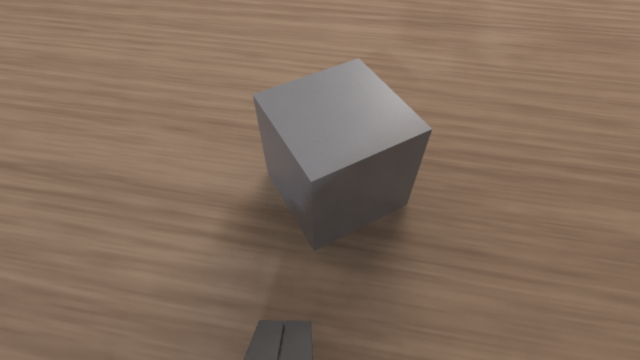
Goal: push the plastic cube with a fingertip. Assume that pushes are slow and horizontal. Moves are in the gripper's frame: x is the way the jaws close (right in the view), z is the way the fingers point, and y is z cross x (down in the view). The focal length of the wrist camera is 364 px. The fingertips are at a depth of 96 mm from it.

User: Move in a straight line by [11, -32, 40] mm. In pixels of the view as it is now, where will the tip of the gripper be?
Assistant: [327, 197]

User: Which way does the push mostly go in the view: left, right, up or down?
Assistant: up

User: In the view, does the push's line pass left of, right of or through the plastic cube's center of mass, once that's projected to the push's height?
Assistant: Through it

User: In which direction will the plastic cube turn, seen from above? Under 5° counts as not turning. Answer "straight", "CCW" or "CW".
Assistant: straight
